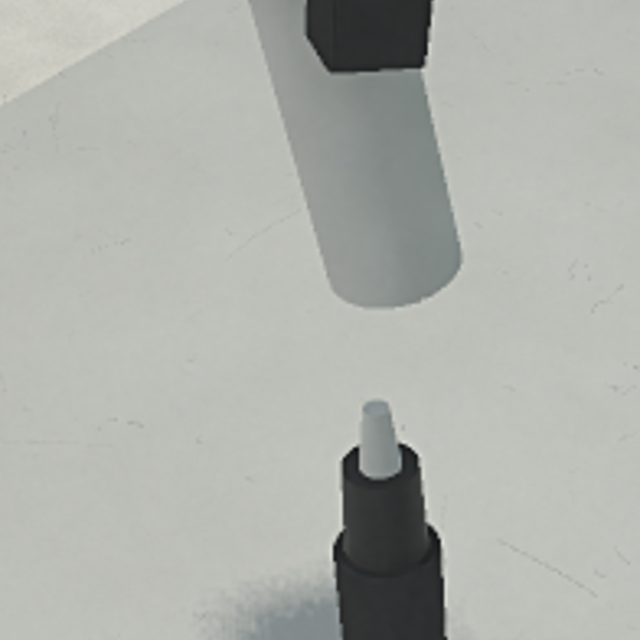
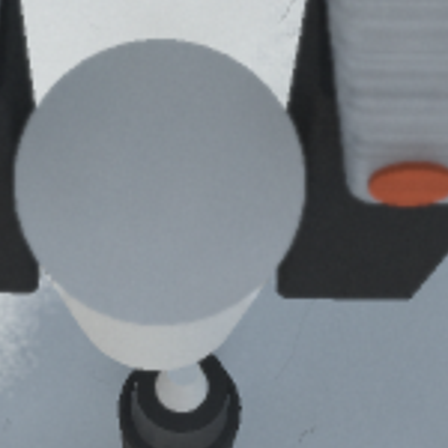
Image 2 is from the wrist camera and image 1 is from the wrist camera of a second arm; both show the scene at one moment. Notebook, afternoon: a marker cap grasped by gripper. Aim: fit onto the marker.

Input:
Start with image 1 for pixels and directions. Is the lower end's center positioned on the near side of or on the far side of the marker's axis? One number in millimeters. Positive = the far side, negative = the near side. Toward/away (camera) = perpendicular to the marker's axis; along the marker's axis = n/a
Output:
4

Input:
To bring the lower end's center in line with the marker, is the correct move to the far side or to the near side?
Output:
near side

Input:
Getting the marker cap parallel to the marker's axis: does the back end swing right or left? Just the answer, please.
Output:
right

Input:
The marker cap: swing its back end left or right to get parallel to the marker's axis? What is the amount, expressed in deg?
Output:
9° right

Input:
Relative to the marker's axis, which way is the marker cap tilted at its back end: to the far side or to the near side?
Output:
near side
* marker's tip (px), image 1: (375, 408)
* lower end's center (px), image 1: (395, 267)
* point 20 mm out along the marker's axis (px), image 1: (365, 272)
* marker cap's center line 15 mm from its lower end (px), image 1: (369, 162)
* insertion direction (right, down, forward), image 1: [-0.02, 0.74, 0.68]
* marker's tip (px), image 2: (183, 370)
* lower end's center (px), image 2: (157, 282)
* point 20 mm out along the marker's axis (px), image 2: (186, 325)
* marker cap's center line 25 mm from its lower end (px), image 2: (157, 250)
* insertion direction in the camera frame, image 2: [0.04, 0.24, 0.97]
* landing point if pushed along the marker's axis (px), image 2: (157, 326)
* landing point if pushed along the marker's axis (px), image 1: (403, 387)
